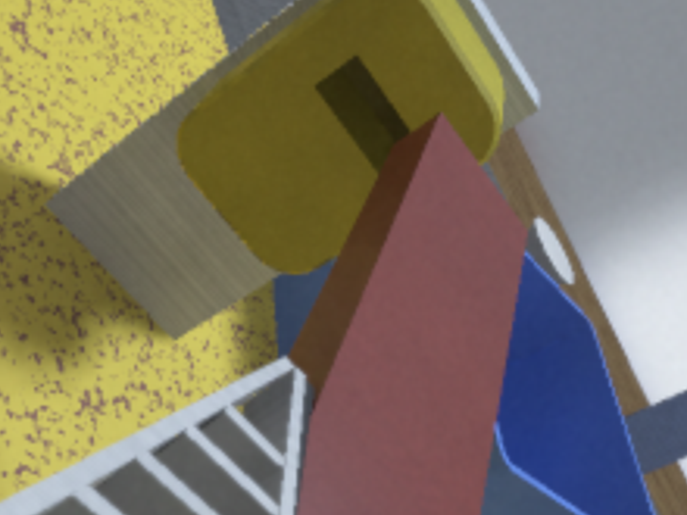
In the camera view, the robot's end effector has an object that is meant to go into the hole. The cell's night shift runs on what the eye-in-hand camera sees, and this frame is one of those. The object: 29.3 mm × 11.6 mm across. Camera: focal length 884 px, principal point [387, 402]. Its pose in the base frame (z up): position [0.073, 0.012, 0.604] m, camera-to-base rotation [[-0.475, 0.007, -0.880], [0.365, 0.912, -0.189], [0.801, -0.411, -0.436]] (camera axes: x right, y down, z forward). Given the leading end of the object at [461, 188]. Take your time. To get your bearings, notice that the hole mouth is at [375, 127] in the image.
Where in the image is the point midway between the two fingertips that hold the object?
[371, 488]
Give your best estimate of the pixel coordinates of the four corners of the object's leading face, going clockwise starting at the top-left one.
[393, 145], [440, 111], [528, 231], [480, 259]
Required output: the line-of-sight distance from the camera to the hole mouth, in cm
20.5 cm
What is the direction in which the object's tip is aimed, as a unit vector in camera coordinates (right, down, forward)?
[0.20, -0.61, 0.76]
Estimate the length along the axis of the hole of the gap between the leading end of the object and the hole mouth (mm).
27.1
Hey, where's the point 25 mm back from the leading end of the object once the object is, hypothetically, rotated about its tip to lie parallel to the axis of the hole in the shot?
[452, 246]
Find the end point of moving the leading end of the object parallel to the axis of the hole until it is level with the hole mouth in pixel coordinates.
[469, 139]
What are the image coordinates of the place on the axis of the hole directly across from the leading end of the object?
[356, 174]
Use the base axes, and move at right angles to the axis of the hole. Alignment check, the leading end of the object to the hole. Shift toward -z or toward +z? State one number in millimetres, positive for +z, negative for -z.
-15.7
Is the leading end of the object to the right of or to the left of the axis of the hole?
Right
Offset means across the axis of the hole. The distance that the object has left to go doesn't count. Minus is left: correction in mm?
-20.6 mm
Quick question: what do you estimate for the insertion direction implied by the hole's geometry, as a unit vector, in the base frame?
[-0.77, -0.64, 0.00]
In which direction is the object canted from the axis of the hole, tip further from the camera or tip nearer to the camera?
Nearer
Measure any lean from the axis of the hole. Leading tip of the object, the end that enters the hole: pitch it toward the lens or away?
Away
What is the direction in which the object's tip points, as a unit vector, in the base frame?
[-0.77, -0.63, 0.08]
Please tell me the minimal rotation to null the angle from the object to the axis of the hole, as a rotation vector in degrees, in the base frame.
[3, -3, 1]
